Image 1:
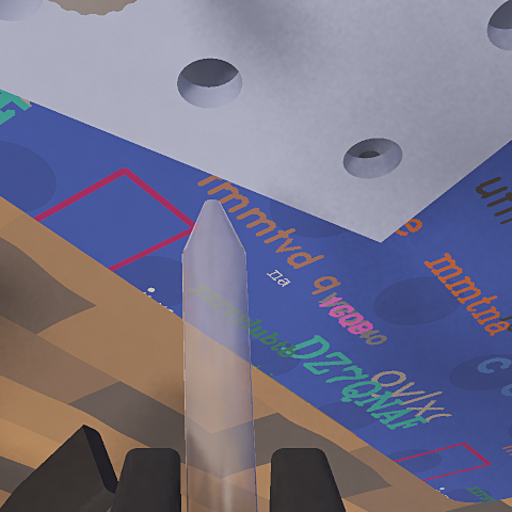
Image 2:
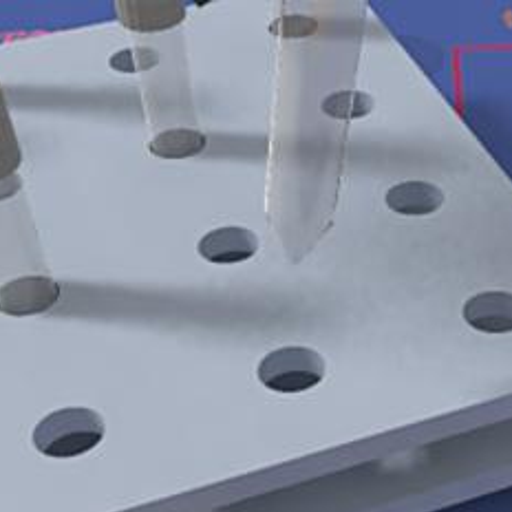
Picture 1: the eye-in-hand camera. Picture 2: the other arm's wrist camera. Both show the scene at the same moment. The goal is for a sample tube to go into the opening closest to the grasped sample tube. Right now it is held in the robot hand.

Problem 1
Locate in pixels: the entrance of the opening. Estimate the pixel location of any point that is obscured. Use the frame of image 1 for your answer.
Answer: (209, 84)
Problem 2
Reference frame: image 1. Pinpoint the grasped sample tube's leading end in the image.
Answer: (212, 202)
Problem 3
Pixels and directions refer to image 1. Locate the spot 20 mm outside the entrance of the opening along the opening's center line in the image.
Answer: (211, 179)
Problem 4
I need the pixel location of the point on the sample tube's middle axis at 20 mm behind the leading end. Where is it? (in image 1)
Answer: (216, 331)
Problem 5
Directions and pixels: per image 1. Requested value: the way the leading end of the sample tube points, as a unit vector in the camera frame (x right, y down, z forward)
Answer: [-0.03, -0.94, 0.34]
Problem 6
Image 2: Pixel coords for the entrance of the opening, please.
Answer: (291, 369)
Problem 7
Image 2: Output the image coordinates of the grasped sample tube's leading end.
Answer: (294, 257)
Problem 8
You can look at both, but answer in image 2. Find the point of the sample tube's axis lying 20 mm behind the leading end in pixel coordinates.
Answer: (308, 136)
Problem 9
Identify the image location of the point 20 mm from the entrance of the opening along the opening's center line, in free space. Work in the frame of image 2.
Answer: (277, 259)
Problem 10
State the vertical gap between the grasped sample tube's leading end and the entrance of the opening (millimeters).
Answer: 21.5
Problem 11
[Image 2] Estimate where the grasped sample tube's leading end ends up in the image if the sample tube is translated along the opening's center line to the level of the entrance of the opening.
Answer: (309, 377)
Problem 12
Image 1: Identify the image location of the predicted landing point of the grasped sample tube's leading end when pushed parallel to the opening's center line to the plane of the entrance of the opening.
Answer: (210, 99)
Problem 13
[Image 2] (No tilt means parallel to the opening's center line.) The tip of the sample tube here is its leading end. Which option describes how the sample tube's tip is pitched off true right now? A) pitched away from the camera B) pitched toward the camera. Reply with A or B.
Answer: A
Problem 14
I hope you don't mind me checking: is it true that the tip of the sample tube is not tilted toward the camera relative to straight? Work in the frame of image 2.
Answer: Yes
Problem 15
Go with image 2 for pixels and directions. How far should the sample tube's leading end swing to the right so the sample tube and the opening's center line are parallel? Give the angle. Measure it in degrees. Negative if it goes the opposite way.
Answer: 9.7
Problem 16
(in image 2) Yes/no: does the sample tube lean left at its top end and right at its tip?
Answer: no
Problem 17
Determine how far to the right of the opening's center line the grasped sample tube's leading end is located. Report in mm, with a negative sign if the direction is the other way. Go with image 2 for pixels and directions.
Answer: 2.4
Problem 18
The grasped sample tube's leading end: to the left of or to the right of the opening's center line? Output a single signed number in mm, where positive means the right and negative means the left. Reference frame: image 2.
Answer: 2.4
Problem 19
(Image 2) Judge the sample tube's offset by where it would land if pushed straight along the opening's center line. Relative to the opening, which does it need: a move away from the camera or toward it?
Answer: away
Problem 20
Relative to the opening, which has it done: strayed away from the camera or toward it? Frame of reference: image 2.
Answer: toward
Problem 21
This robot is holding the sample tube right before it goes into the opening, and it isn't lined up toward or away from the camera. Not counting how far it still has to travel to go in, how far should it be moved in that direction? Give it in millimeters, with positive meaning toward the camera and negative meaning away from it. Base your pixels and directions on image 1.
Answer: +3.3 mm
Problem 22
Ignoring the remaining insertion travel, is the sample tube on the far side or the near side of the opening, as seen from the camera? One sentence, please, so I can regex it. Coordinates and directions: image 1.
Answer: It is on the far side.
